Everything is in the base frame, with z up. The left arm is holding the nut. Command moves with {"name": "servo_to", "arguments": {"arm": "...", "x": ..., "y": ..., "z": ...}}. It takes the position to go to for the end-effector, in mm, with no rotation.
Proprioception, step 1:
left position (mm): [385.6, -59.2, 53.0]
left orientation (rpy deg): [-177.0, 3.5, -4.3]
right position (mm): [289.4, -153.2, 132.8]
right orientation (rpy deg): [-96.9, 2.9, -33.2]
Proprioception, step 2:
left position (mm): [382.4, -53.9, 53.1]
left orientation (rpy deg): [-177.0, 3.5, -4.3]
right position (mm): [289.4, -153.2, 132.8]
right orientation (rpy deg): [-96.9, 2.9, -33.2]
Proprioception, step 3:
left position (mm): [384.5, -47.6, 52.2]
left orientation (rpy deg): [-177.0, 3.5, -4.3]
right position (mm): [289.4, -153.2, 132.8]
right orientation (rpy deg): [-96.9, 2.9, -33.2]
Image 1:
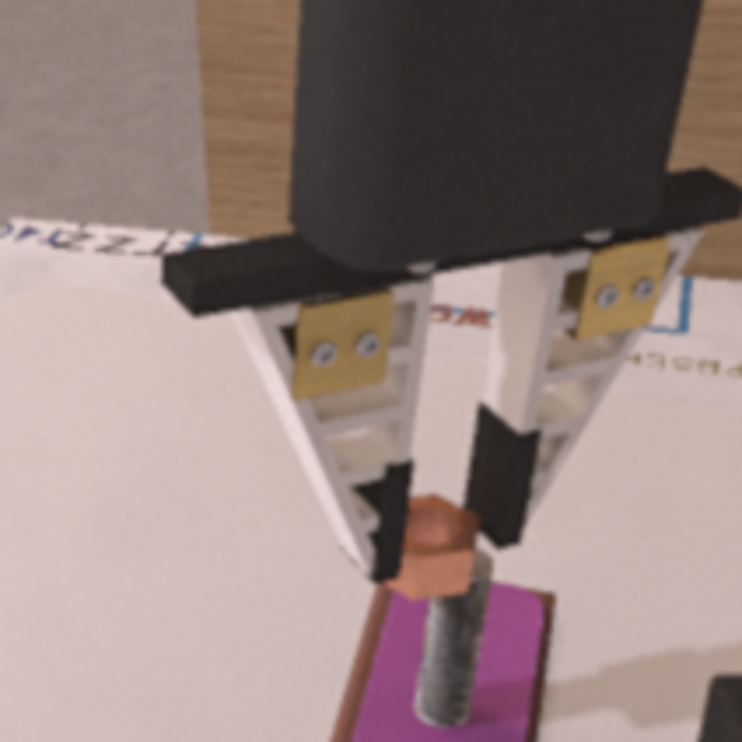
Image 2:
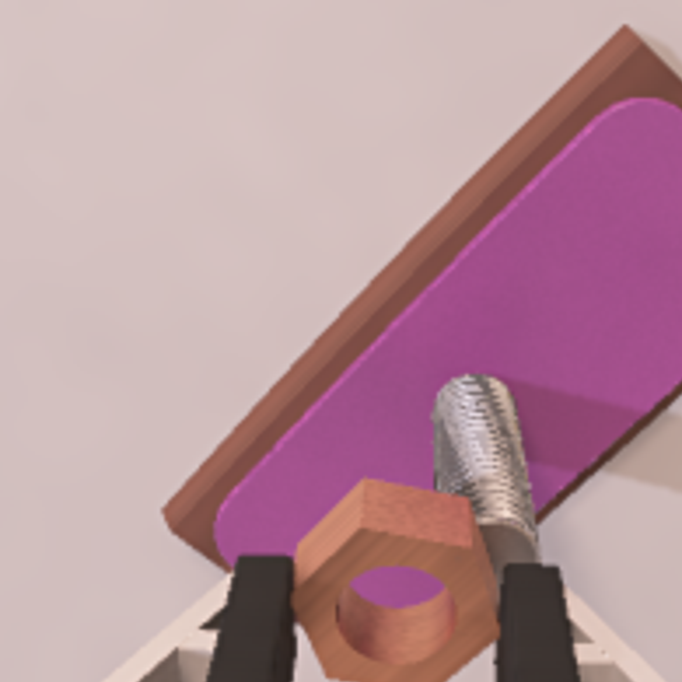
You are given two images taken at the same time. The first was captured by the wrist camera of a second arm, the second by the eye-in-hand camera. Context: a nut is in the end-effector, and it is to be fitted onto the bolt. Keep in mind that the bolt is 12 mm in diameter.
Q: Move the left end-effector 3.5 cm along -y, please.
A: {"name": "servo_to", "arguments": {"arm": "left", "x": 384.5, "y": -82.6, "z": 52.2}}
